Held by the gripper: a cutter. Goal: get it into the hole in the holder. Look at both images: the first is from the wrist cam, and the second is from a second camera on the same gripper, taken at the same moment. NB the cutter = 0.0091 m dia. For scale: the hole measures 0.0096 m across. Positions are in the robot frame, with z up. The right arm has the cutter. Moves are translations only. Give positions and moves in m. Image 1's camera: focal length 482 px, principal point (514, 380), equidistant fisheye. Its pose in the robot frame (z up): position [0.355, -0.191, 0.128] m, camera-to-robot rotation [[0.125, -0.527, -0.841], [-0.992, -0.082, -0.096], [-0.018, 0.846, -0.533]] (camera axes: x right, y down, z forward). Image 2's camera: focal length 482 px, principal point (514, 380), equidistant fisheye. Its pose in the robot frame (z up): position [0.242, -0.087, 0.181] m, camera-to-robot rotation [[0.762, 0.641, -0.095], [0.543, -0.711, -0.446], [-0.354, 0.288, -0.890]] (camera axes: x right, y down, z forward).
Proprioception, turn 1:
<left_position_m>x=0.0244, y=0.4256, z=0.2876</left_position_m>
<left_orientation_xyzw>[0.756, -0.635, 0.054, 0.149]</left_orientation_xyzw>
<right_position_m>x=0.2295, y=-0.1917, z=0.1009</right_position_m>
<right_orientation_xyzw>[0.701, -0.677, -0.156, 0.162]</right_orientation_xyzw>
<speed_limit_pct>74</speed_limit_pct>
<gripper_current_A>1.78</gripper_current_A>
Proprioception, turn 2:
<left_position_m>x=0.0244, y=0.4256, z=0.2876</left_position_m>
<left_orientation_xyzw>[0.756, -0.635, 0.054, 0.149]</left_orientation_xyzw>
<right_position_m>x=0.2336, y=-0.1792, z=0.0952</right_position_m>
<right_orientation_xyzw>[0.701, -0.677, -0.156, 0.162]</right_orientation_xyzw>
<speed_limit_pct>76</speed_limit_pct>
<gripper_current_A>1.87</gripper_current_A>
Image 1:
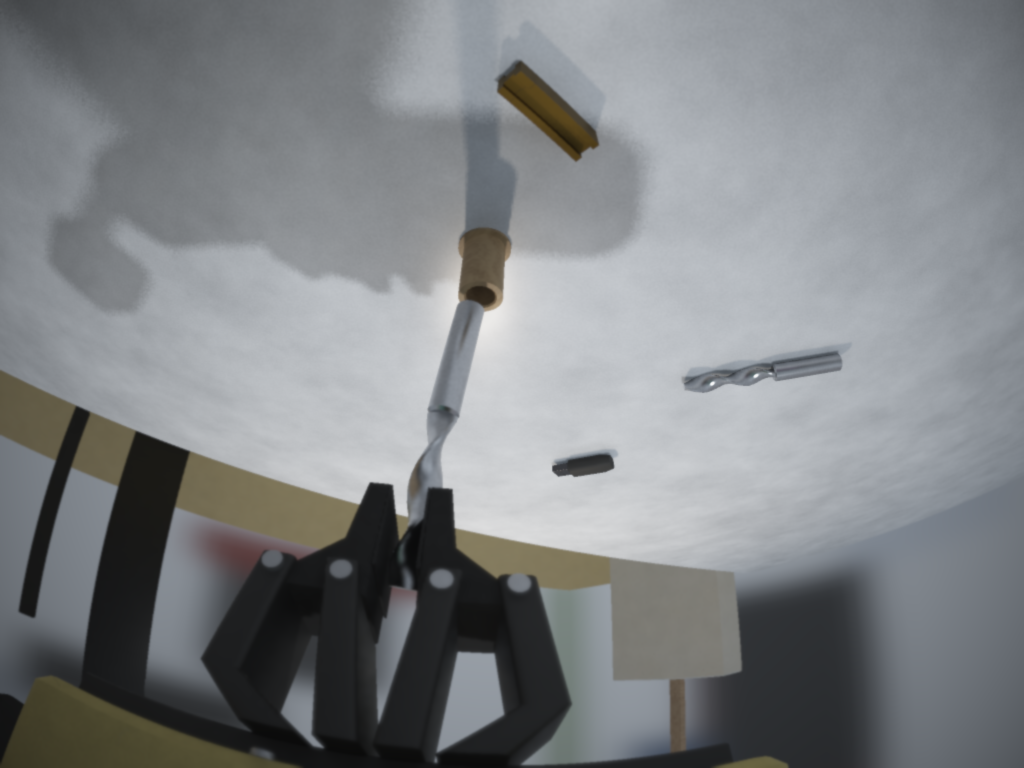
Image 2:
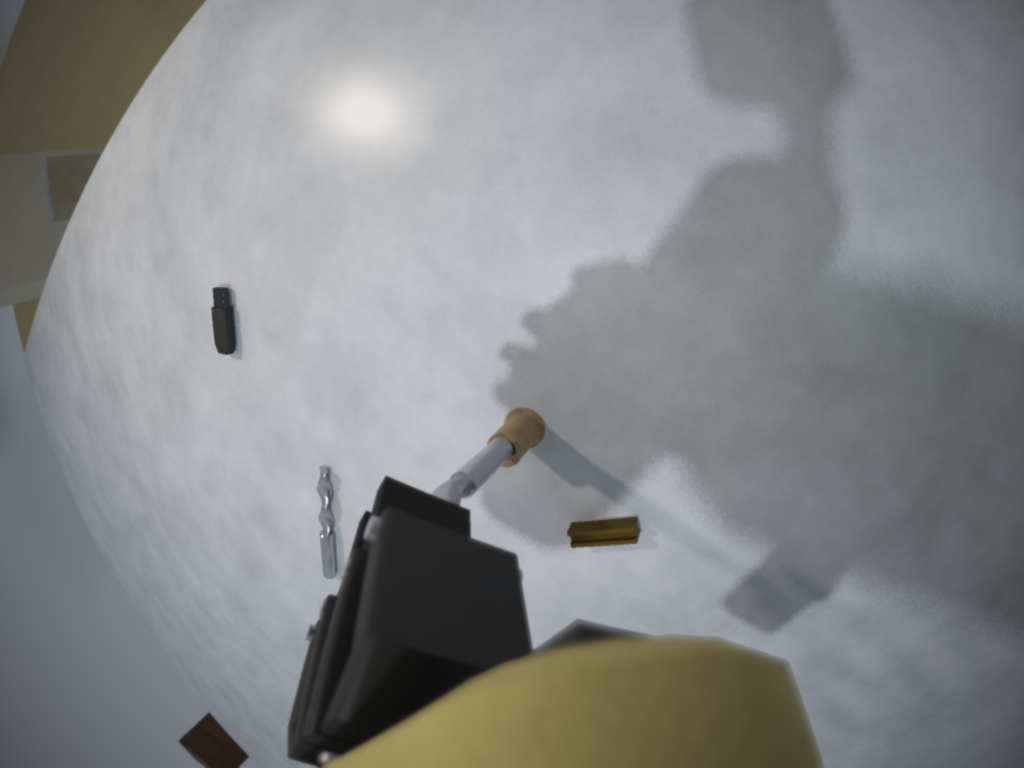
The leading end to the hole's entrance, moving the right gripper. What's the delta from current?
x=0.0011, y=-0.0027, z=-0.0038
